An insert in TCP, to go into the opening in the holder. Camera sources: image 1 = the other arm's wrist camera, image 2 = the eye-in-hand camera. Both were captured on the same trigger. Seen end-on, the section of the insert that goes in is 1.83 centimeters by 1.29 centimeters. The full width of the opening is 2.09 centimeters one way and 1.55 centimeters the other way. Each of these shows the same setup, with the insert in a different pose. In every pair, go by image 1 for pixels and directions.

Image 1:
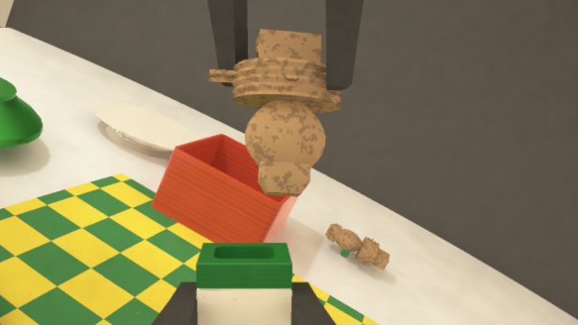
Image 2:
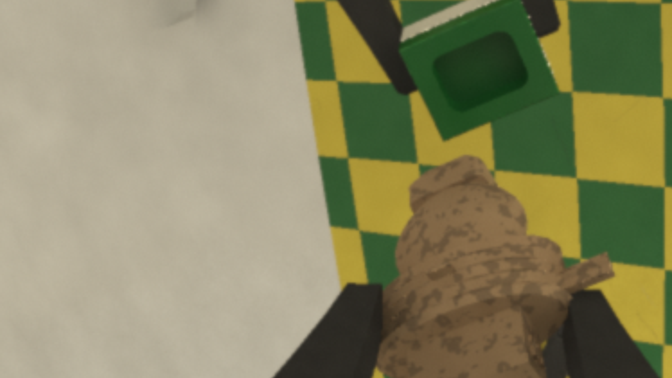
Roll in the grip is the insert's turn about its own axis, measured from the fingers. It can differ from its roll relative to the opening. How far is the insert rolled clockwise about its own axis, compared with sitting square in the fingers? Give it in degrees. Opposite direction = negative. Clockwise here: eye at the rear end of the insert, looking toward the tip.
-26
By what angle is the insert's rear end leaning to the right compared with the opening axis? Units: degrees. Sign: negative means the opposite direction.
2
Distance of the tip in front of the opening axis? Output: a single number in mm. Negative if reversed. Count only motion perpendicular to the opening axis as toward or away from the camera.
-16

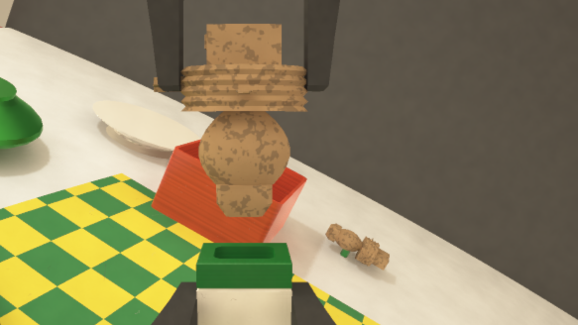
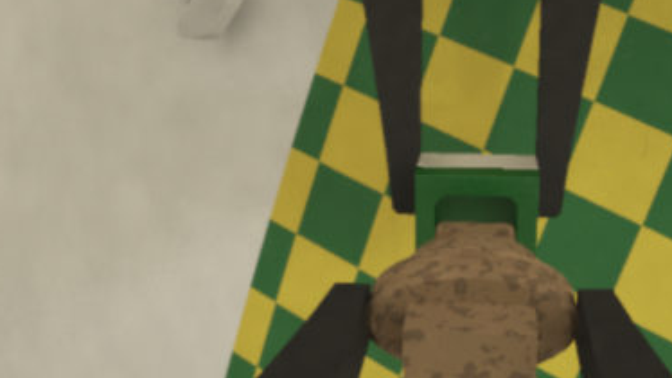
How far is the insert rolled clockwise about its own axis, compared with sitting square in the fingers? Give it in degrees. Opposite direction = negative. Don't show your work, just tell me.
0
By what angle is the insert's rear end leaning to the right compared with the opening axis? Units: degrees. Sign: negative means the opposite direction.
0
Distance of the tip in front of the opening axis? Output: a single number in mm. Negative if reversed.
0

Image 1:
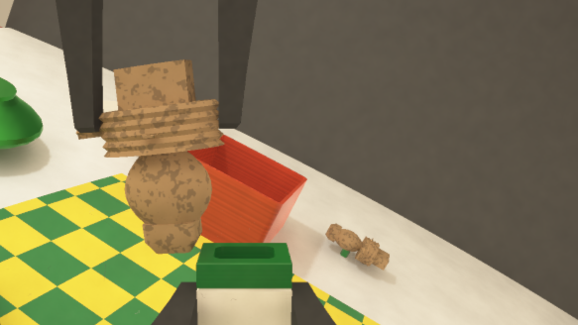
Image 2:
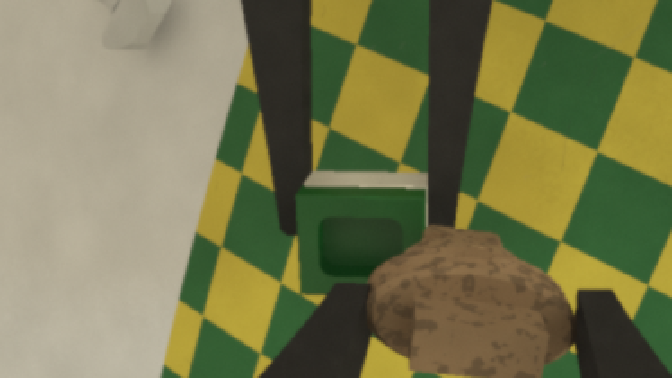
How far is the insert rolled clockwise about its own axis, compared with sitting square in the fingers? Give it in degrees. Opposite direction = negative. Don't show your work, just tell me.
8
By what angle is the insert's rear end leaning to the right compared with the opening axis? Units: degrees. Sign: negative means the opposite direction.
-5
